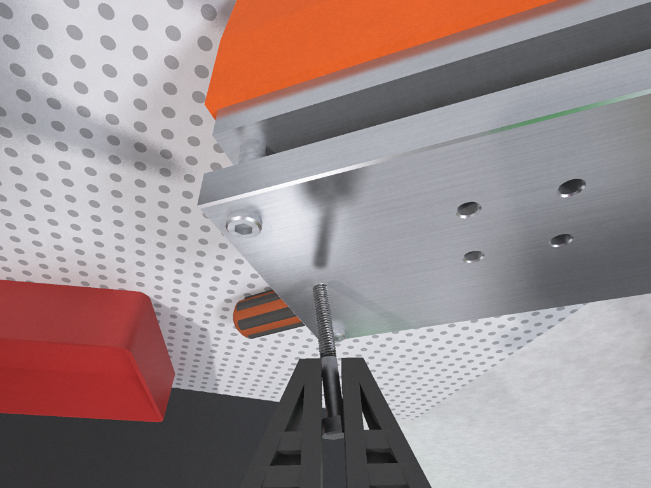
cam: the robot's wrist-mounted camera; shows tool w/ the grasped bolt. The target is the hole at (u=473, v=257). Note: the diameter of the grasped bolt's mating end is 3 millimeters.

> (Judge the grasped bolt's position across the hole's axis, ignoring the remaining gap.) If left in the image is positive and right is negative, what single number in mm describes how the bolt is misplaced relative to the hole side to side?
+29 mm

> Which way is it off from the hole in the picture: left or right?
Left

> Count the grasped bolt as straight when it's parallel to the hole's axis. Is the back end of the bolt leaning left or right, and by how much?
Right, 6°

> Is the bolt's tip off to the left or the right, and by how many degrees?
The left, 6°

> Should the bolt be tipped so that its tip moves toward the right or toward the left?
Its tip should move toward the right.
